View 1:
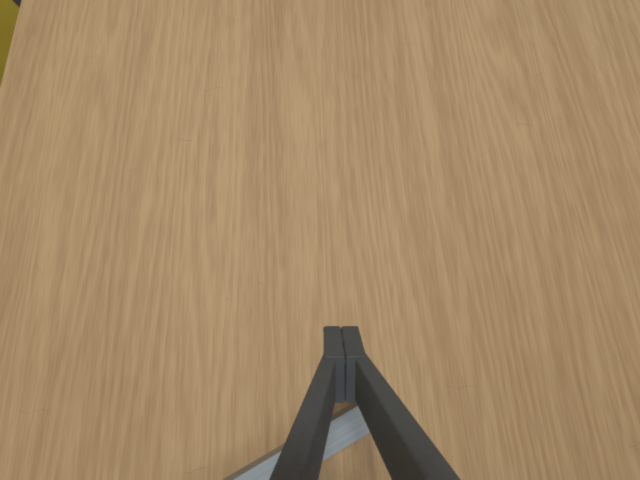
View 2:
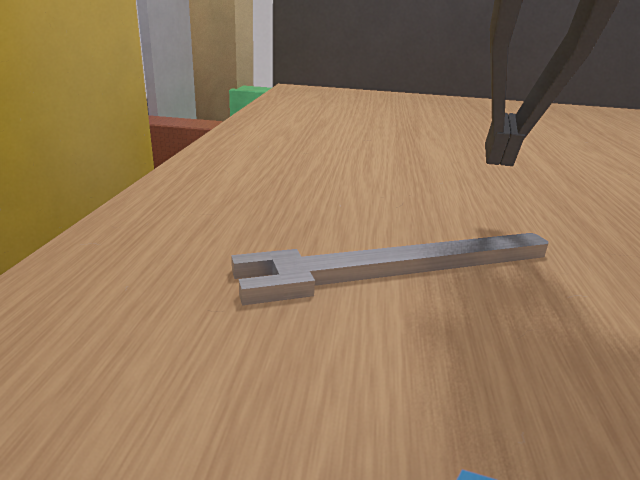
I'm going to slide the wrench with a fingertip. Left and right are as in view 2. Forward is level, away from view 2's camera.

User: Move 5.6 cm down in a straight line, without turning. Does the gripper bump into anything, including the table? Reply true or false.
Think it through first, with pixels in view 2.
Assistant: Path of the gripper's tip: (498, 154) to (483, 225)
Height above the table: 5.3 cm to -0.4 cm
After 4.9 cm, a finger hits the table at (483, 226).
Answer: true
